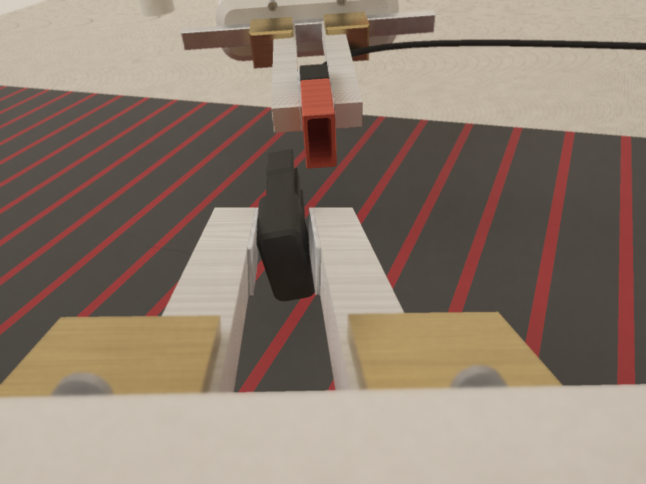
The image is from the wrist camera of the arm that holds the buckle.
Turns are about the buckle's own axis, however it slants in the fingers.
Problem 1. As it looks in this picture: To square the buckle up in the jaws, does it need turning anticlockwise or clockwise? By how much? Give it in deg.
clockwise, 12.9°
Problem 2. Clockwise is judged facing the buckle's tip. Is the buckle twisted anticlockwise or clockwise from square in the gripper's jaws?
clockwise
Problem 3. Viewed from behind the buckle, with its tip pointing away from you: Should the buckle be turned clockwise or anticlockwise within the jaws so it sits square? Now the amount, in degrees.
clockwise, 12.9°
